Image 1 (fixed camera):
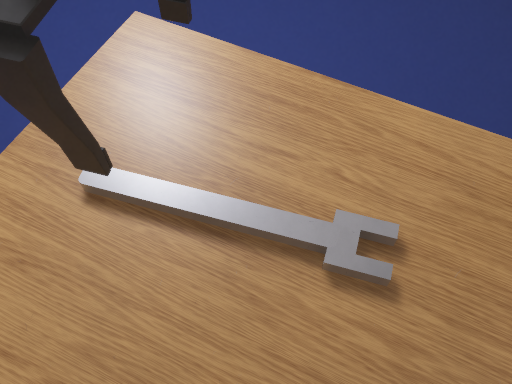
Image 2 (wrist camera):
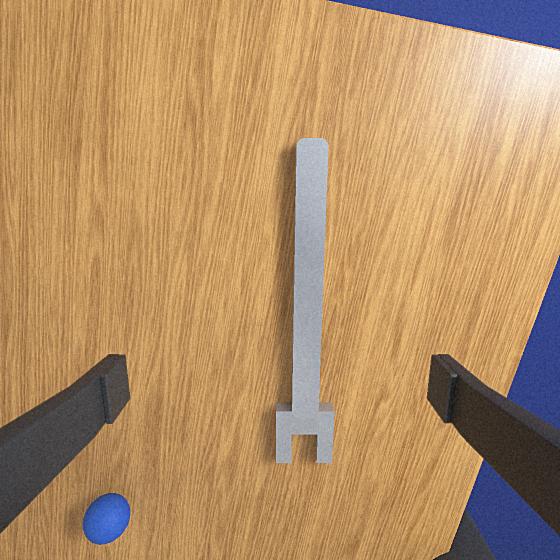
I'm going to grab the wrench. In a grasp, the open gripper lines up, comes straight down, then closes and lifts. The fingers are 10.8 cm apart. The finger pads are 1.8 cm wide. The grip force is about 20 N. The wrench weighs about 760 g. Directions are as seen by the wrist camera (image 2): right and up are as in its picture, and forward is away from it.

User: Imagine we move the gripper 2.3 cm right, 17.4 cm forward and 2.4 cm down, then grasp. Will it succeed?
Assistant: Yes.

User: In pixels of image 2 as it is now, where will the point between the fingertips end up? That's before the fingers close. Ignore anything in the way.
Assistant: [306, 350]

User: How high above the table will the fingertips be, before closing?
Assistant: 1.1 cm

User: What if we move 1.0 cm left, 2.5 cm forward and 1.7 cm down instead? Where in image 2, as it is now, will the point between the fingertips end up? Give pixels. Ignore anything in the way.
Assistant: [256, 400]

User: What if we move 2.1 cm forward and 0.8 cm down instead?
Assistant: [278, 383]

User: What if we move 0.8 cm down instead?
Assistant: [278, 399]
